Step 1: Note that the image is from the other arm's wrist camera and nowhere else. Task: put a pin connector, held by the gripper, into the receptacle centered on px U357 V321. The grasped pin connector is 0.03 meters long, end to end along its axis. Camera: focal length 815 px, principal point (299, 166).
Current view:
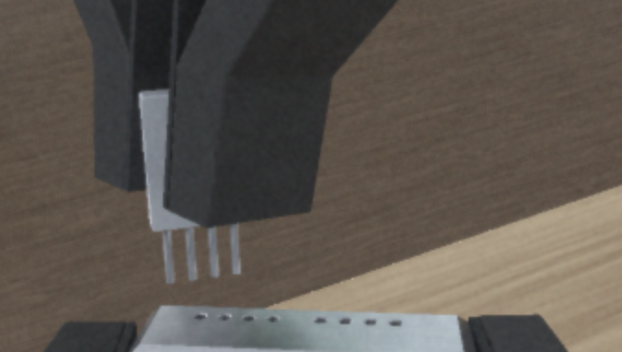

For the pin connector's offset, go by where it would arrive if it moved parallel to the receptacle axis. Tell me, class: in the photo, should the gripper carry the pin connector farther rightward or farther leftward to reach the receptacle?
It should carry it farther rightward.
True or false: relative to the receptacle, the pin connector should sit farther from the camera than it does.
False
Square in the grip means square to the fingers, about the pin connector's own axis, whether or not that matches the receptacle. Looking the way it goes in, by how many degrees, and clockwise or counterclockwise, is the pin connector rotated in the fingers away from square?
It's rotated 26° clockwise away from square.
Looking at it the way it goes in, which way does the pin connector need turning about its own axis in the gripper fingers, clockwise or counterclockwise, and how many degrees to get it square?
26° counterclockwise
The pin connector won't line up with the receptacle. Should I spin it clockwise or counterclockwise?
Spin it 21° clockwise.
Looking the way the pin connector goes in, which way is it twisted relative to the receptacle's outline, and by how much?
Counterclockwise, 21°
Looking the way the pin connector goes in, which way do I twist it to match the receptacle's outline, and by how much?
Clockwise, 21°
